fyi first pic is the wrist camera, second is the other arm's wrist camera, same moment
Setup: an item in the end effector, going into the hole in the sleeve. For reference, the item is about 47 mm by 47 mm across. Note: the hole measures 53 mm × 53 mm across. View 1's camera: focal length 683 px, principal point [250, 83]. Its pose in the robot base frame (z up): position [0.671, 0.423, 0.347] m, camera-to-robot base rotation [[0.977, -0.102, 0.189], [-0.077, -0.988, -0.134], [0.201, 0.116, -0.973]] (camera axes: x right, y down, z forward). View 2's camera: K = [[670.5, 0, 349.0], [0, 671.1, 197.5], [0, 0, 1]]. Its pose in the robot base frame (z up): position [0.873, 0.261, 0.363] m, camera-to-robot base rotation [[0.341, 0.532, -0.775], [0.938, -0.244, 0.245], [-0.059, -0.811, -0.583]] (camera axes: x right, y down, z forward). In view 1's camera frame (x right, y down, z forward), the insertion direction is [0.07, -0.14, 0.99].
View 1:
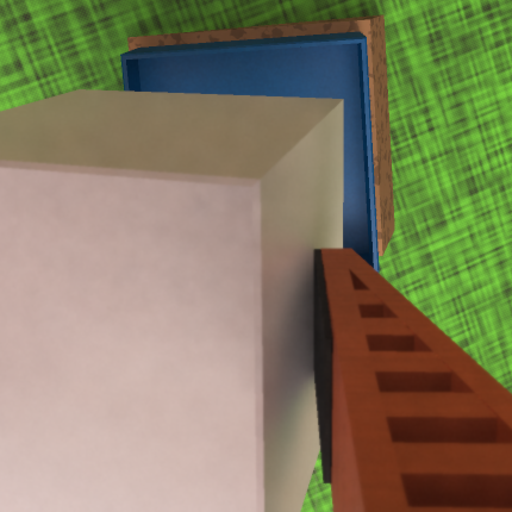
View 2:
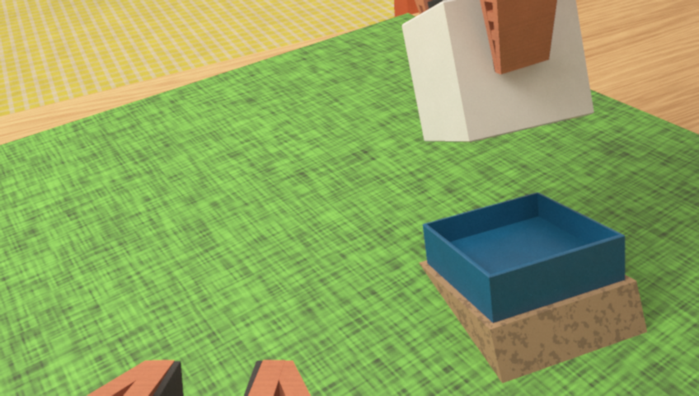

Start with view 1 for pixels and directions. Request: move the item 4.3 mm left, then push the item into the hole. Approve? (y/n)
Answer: No. That move goes the wrong way. Swing the item's back end 12 degrees right and 5 degrees towards the camera, pivoting on its leading end. Twist it 4 degrees counterclockwise, as seen from its back end. Move the item 4.3 mm right. Then push it straight in.
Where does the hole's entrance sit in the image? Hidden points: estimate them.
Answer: [251, 166]
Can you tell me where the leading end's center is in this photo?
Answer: [207, 227]
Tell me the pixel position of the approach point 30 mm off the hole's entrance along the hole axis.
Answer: [239, 208]
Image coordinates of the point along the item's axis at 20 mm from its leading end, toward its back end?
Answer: [158, 275]
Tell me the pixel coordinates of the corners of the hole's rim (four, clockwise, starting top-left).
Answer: [125, 59], [361, 43], [374, 271], [148, 281]
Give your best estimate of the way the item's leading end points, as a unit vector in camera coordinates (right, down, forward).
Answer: [0.30, -0.14, 0.94]
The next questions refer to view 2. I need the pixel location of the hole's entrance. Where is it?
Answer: [516, 228]
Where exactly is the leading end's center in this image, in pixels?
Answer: [503, 129]
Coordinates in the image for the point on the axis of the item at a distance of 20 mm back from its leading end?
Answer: [493, 76]
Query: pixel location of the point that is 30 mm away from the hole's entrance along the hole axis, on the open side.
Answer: [511, 156]
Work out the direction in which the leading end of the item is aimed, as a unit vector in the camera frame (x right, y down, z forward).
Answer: [0.21, 0.97, 0.13]
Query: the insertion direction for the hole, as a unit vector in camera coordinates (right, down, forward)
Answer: [0.15, 0.92, 0.35]
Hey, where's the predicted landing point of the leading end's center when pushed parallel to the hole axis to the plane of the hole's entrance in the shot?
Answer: [510, 225]
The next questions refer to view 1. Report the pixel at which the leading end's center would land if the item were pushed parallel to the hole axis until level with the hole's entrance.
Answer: [230, 167]
